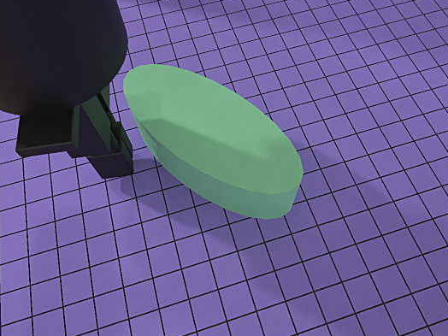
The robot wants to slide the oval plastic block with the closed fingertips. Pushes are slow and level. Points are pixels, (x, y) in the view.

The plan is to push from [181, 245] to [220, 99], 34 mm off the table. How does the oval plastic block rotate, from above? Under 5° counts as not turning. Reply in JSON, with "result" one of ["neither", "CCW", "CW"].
{"result": "CCW"}
